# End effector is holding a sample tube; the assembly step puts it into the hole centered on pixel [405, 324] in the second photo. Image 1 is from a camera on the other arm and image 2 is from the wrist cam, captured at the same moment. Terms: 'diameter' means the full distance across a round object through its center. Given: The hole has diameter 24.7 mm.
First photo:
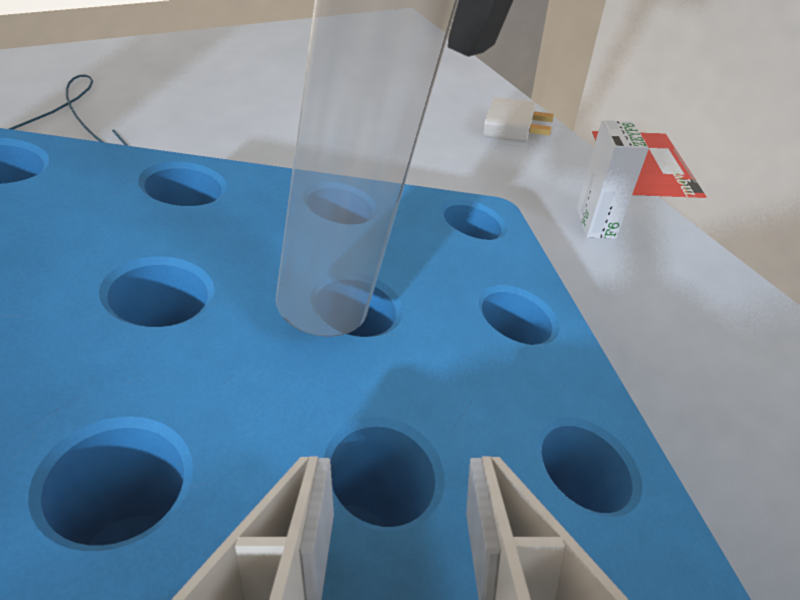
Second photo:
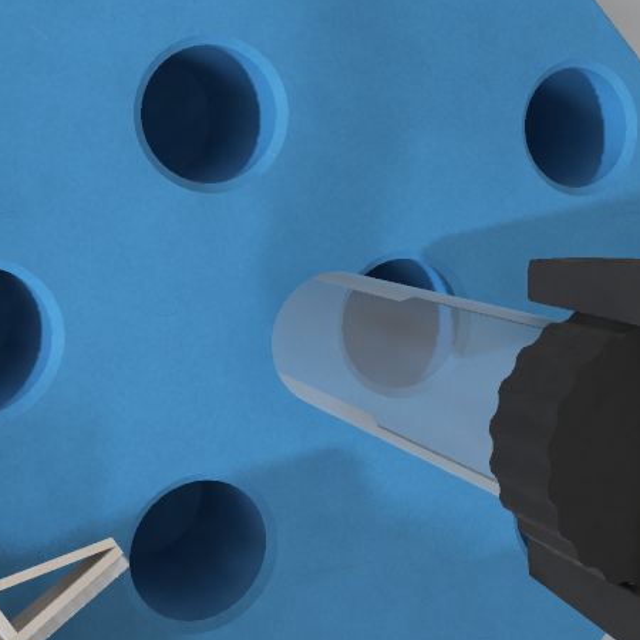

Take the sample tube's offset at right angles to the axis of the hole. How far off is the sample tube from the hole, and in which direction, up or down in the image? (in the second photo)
6.4 mm down
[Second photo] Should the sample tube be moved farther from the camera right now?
Yes
